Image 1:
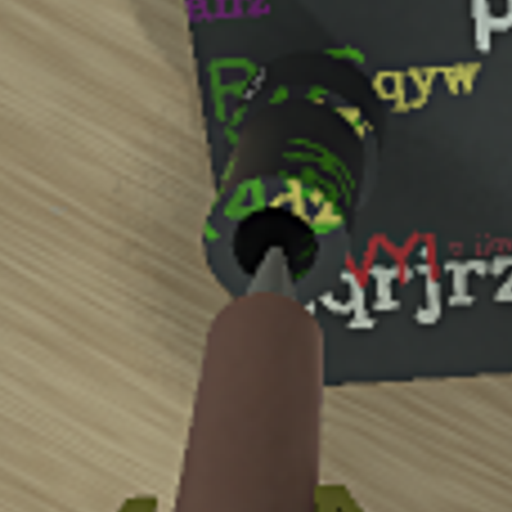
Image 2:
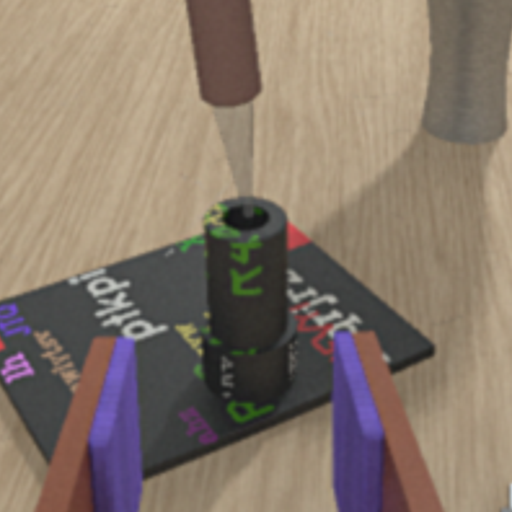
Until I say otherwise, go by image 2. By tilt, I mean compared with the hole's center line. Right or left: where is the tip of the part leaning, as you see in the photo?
right

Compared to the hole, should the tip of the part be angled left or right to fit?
Left.

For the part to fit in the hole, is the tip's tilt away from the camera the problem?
No
